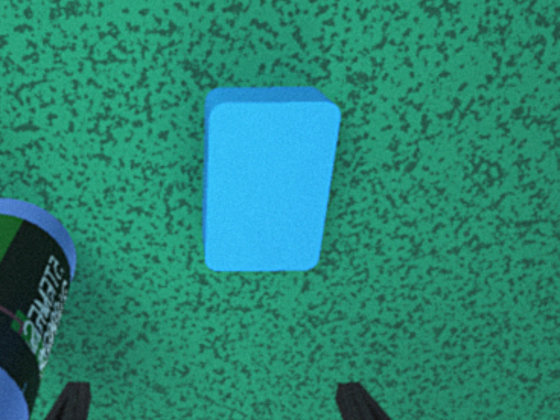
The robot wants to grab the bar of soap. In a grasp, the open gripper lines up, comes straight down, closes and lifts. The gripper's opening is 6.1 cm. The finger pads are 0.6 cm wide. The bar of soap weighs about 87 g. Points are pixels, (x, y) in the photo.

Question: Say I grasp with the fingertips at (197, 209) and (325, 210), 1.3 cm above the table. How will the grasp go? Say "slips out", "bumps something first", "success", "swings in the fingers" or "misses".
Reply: success
